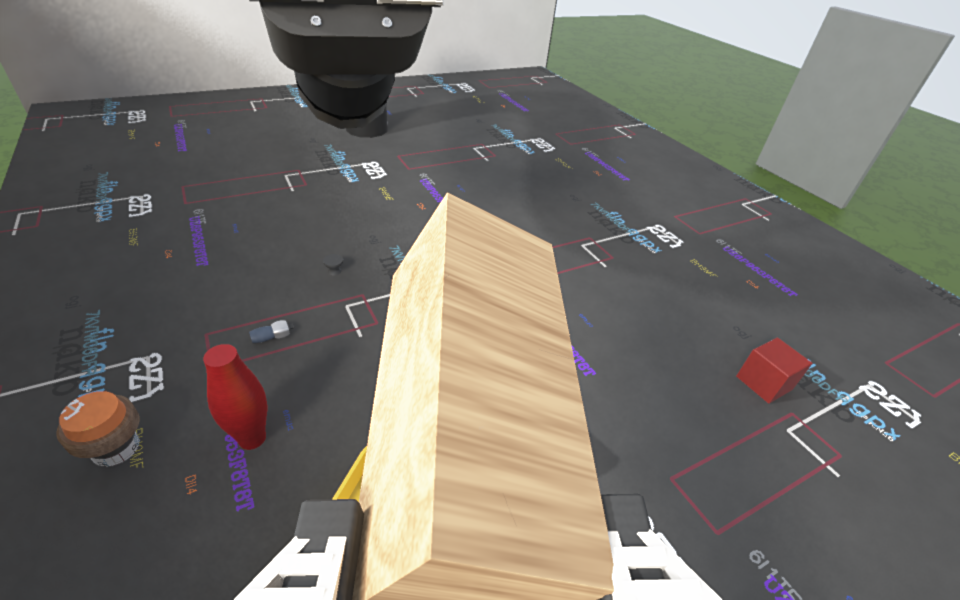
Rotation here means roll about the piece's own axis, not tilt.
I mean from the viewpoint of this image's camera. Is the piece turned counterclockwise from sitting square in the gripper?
No
